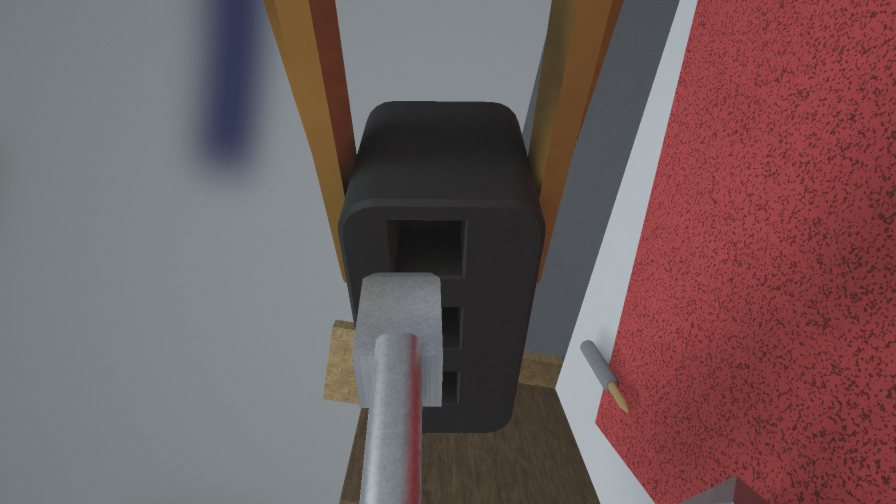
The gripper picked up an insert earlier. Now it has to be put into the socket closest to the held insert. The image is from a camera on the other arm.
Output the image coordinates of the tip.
(403, 292)
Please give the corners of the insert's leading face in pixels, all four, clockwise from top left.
(374, 272), (430, 272), (430, 310), (378, 311)
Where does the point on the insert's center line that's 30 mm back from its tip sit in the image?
(396, 441)
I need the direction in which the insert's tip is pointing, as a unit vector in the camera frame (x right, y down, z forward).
[-0.04, -0.64, 0.77]
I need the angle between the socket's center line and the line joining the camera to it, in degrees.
41°
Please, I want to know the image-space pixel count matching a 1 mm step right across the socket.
4.8
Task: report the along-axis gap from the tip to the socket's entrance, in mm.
12 mm
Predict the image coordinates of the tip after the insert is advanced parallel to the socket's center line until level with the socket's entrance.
(407, 252)
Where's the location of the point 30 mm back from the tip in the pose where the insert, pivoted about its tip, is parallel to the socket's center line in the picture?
(389, 443)
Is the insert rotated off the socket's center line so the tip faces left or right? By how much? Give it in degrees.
Left, 2°
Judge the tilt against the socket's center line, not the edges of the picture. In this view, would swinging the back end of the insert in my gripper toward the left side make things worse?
No
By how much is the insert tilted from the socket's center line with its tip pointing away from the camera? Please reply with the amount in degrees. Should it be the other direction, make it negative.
1
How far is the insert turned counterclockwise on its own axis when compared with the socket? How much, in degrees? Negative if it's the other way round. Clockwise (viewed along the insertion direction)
-1
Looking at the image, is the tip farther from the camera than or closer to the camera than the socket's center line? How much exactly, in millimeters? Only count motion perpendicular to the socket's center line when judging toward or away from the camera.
Farther, 1 mm
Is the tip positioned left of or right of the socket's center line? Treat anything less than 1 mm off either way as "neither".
Left
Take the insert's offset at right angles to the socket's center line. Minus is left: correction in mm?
4 mm
